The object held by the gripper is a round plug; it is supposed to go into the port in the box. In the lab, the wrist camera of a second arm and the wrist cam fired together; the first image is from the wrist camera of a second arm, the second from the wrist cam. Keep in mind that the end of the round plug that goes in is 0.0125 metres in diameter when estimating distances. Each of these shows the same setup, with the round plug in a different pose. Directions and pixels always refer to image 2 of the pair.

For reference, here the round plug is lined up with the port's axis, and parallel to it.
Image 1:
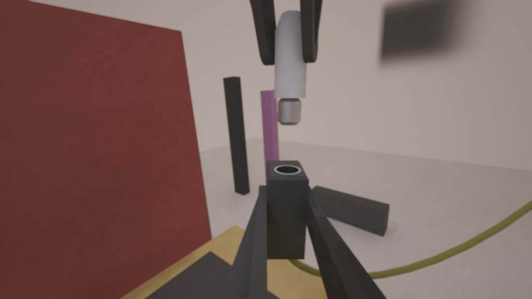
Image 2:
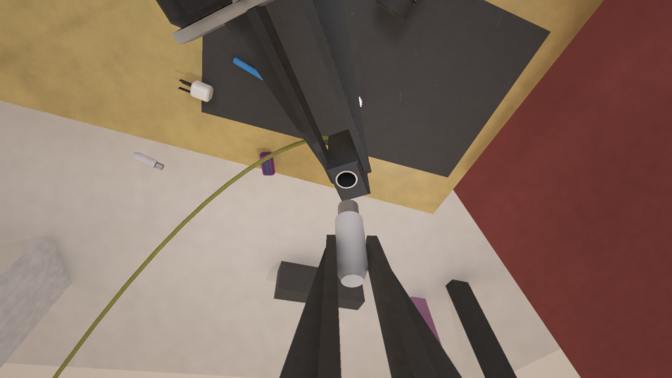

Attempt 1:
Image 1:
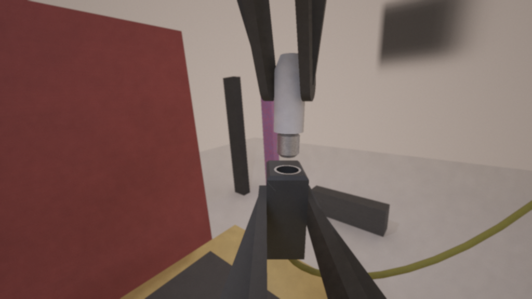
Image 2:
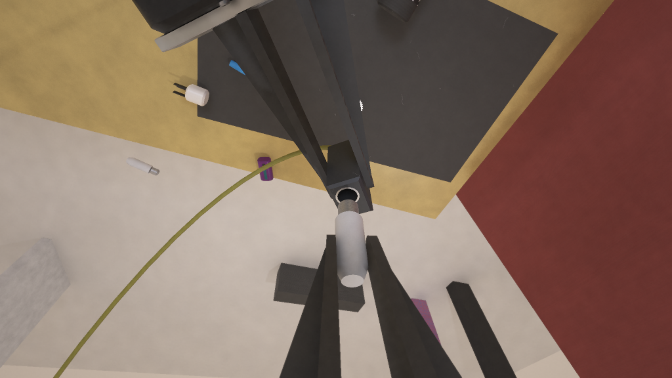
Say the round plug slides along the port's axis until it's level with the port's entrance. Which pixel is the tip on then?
[347, 196]
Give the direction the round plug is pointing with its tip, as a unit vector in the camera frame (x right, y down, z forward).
[0.00, -0.63, 0.77]
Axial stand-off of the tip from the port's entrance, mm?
8.4 mm

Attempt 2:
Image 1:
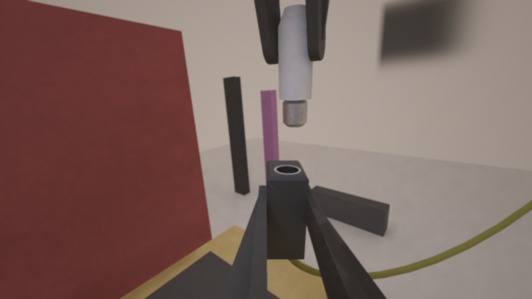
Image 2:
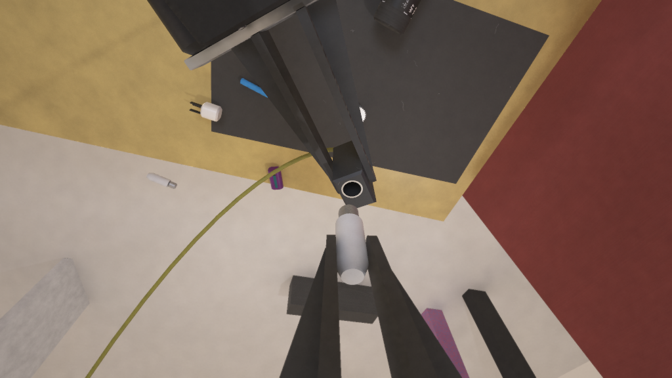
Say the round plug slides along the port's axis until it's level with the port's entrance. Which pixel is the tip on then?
[346, 187]
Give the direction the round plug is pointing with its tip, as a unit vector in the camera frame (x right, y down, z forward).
[0.01, -0.51, 0.86]
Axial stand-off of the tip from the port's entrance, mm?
26.2 mm

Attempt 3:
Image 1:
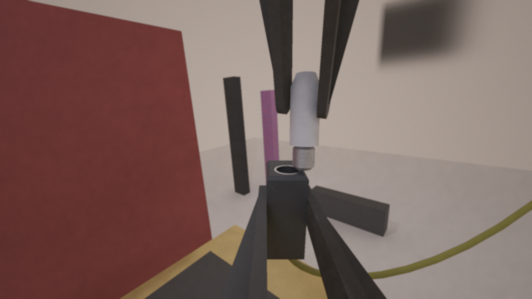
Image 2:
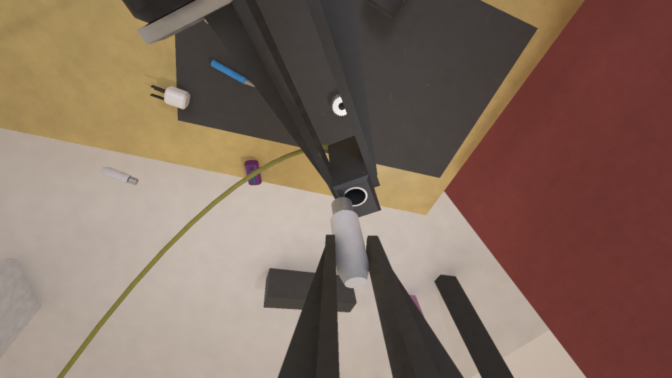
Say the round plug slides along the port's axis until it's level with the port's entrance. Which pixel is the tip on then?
[341, 201]
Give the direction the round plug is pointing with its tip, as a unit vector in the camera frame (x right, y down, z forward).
[-0.11, -0.69, 0.71]
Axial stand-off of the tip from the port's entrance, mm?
0.6 mm
